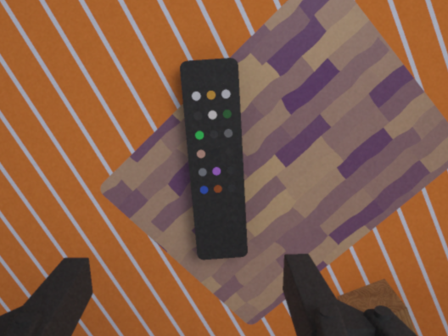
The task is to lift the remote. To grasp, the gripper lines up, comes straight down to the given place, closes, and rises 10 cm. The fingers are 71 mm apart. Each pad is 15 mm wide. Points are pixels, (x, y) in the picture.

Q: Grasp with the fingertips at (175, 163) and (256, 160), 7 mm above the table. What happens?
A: It's held firmly, and lifts cleanly.
